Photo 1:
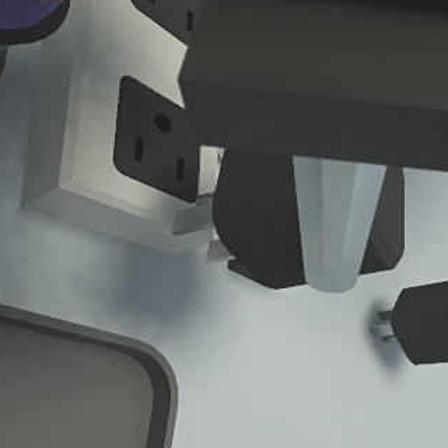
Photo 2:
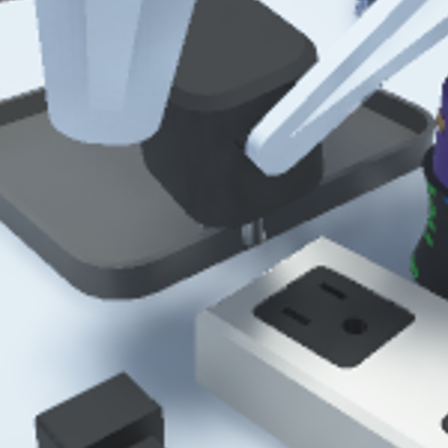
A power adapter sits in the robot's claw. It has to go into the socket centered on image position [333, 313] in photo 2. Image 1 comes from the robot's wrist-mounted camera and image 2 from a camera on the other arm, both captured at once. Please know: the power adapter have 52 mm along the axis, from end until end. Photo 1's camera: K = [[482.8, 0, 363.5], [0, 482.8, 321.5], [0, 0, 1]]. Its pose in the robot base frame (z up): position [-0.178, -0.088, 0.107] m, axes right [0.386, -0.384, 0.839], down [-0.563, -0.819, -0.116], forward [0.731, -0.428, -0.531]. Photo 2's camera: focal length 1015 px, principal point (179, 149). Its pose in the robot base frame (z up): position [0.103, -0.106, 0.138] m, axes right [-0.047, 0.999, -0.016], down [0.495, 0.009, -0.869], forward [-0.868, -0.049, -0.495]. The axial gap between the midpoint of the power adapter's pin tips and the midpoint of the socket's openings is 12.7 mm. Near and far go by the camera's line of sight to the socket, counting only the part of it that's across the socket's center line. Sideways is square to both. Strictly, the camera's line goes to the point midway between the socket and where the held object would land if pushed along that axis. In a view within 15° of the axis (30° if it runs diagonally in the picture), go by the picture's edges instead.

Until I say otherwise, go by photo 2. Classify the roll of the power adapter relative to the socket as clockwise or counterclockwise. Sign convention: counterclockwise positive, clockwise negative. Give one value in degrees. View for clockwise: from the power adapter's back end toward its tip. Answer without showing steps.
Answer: -15
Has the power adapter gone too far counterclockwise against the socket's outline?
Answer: No
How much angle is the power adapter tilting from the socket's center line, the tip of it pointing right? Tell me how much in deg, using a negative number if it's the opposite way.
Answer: 5
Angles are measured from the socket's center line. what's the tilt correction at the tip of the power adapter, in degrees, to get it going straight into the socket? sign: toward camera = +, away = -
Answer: +11°
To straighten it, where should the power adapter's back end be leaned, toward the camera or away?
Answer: It should be leaned away from the camera.
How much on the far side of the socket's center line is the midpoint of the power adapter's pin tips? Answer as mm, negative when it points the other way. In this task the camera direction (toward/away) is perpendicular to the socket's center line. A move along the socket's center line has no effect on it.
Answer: 14
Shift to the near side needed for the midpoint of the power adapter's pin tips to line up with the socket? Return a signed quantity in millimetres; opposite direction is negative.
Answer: 14
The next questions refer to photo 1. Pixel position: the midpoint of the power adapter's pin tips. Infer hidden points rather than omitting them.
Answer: (196, 222)
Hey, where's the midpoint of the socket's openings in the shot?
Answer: (161, 142)
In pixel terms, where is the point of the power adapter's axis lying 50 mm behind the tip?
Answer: (380, 177)
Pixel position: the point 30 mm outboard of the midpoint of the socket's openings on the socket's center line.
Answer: (238, 103)
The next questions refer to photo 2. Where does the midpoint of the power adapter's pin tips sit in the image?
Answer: (239, 225)
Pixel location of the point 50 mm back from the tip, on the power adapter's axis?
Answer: (216, 44)
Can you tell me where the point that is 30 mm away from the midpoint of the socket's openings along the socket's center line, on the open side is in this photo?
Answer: (341, 198)
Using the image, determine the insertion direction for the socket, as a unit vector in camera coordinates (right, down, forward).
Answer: [0.02, 0.87, 0.49]
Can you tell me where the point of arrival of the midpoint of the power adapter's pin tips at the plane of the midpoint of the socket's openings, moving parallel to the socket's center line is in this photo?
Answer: (239, 270)
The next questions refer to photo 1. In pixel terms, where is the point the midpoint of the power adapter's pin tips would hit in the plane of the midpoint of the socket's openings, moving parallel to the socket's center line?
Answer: (165, 233)
